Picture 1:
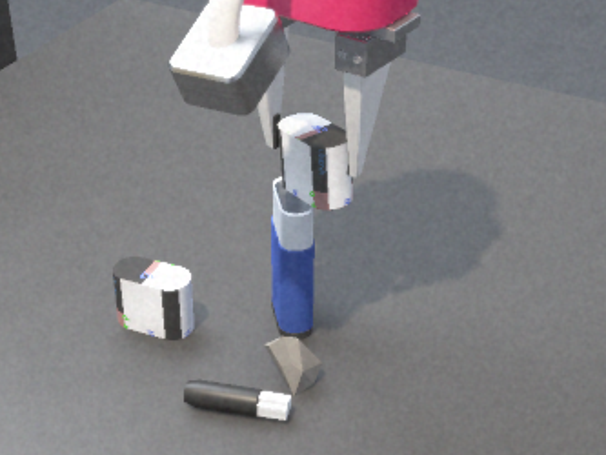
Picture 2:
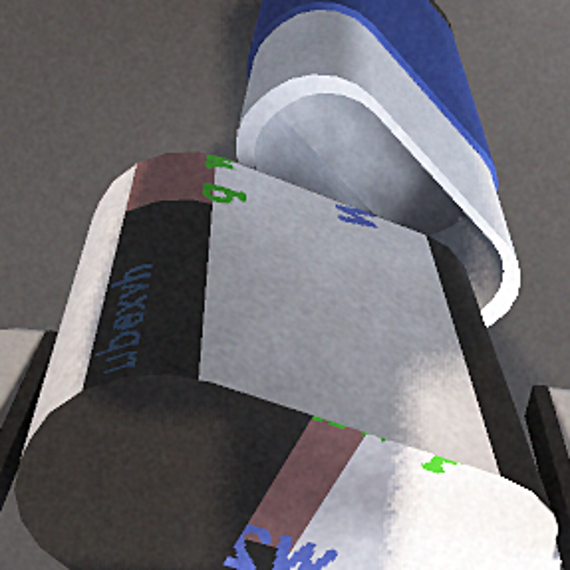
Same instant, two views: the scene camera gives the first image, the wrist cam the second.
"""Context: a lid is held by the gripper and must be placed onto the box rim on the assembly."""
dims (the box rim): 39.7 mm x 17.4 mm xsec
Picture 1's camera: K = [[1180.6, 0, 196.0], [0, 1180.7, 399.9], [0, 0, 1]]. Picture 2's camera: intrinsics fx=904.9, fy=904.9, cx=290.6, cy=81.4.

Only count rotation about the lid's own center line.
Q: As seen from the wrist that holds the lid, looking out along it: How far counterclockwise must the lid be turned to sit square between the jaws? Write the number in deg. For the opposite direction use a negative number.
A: 19
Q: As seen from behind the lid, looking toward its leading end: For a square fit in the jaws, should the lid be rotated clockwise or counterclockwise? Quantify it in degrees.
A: Counterclockwise, 19°
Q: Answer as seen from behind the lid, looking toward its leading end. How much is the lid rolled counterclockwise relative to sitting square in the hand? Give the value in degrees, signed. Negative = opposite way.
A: -19
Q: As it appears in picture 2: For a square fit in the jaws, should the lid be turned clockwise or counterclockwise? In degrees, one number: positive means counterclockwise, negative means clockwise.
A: 19
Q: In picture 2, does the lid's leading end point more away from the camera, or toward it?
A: Away
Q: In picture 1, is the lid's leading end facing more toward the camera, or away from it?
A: Away
